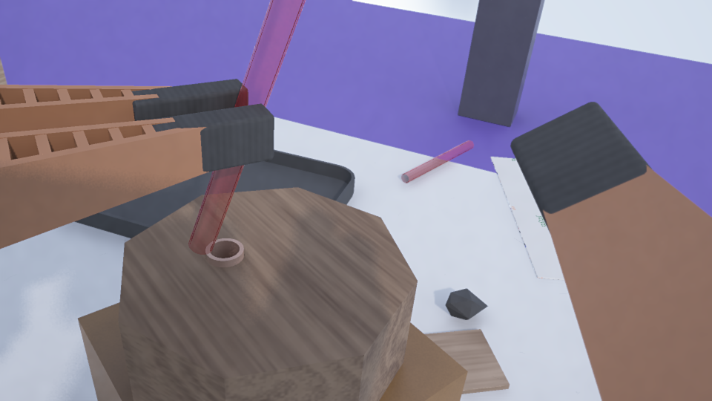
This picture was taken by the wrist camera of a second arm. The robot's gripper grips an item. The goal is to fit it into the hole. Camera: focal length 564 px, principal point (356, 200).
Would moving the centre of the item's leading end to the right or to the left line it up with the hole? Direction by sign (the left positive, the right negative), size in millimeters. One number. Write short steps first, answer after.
Lower end at (200, 245), hole at (224, 249)
Gap along the axis ≈ 8.3 mm
Pushed straight in, it lands at (202, 265)
Its miss has a component of 23.5 px to the left
Scale that way ≈ 2.96 px/mm
Offset = 23.5 / 2.96 = 7.9 mm
So: -7.9
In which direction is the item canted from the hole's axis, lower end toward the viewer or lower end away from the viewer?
Away
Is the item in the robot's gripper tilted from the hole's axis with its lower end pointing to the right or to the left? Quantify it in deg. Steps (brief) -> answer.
Lower end at (200, 245)
50 mm back along its center line: (244, 122)
If it were straight, that would be at (189, 105)
The difference has a component of 53.7 px to the right
At about 3.59 px/mm, that's 53.7 / 3.59 = 15.0 mm
Its top leans asin(15.0 / 50) = 17° that way, so its lower end points to the left
So: 17 deg left
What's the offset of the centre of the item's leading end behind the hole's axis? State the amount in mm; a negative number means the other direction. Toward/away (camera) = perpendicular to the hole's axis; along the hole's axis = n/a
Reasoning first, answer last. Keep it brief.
Lower end at (200, 245), hole at (224, 249)
Gap along the axis ≈ 8.3 mm
Pushed straight in, it lands at (202, 265)
Its miss has a component of 14.3 px toward the viewer
Scale that way ≈ 1.75 px/mm
Offset = 14.3 / 1.75 = 8.2 mm
So: -8.2
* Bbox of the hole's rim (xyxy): [209, 240, 239, 258]
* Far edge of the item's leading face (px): (200, 237)
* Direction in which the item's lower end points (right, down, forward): [-0.40, 0.75, 0.53]
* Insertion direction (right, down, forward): [-0.08, 0.85, 0.53]
